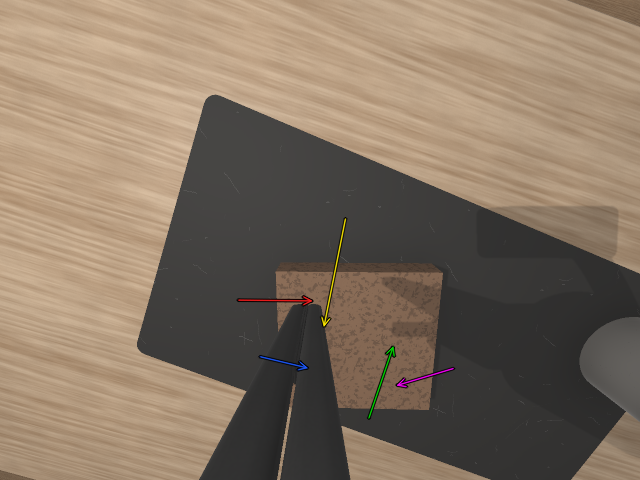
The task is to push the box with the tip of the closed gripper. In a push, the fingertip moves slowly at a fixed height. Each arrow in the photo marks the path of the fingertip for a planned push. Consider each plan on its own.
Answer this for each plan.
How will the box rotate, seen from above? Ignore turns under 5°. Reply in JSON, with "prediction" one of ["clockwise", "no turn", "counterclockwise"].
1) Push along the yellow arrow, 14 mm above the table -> {"prediction": "counterclockwise"}
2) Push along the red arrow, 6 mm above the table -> {"prediction": "clockwise"}
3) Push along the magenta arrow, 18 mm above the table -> {"prediction": "clockwise"}
